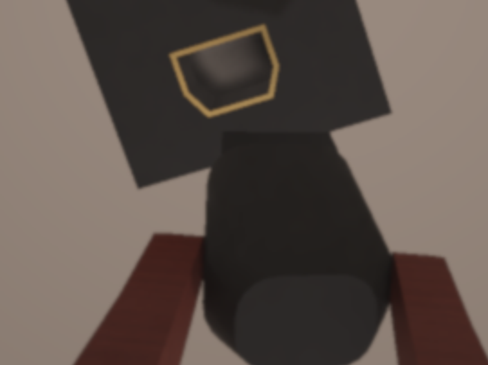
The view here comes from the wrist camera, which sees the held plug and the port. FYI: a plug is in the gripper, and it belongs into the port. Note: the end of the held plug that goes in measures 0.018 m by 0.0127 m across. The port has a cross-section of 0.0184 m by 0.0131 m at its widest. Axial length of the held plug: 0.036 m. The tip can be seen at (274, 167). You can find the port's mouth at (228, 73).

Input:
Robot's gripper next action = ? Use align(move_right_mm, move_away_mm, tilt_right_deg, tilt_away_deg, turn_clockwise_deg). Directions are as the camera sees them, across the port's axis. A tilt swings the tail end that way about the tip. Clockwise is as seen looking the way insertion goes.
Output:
align(-11.8, -6.0, -8, 4, -21)
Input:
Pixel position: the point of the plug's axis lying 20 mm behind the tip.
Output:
(288, 236)
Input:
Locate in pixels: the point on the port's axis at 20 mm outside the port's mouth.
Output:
(214, 113)
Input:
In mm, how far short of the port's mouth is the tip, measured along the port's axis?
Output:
22.6 mm
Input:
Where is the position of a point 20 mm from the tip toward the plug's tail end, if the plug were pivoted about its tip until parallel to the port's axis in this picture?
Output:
(267, 242)
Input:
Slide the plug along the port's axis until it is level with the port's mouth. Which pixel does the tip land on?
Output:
(279, 112)
